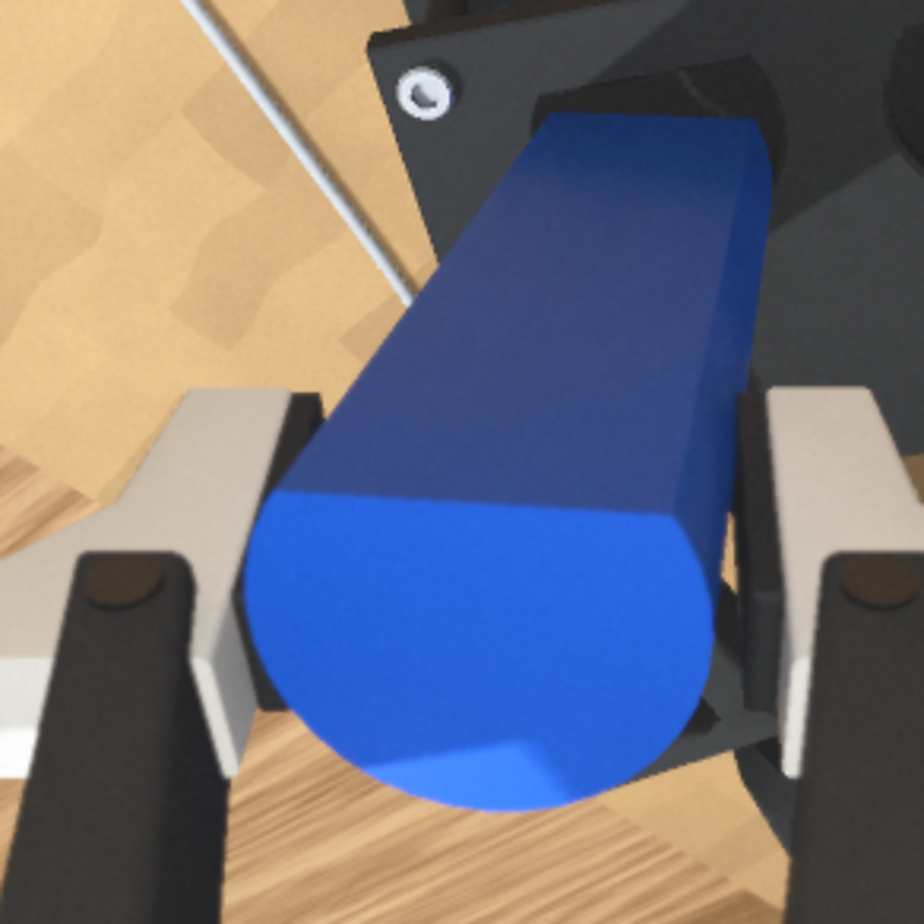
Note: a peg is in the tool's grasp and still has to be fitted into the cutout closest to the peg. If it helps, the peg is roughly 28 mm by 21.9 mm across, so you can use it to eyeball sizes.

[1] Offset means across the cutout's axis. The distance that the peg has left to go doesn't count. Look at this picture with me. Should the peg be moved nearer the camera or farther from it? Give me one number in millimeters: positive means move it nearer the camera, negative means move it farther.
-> +3 mm

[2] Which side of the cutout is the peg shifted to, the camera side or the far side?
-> The far side, 3 mm.

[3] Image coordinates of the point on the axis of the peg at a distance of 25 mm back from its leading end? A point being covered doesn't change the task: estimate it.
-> (623, 253)

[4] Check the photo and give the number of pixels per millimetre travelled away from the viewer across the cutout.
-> 7.9

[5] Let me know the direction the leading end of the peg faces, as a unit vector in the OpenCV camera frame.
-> [0.11, -0.46, 0.88]

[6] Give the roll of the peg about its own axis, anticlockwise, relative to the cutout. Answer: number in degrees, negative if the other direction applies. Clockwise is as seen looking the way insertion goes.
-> -11

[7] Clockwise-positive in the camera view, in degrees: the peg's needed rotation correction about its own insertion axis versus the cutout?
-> -11°

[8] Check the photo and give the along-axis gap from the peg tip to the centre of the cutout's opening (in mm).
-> 3

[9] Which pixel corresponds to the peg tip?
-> (650, 185)

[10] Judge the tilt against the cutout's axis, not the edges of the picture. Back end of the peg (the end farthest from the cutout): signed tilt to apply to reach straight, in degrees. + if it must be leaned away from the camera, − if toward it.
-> 14°

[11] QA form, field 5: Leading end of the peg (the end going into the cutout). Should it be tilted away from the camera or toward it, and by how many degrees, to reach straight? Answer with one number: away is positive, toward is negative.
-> -14°

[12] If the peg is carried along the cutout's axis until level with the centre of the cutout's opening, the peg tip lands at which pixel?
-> (650, 171)

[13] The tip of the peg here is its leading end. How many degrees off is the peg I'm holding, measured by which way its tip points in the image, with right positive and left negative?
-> 6°

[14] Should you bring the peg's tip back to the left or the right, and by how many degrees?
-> The left, 6°

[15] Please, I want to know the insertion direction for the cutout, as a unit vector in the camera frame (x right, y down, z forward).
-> [0.01, -0.67, 0.74]

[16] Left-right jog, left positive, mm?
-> -1 mm

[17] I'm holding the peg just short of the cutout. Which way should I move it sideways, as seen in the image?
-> Right.

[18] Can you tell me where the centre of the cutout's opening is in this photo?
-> (658, 145)
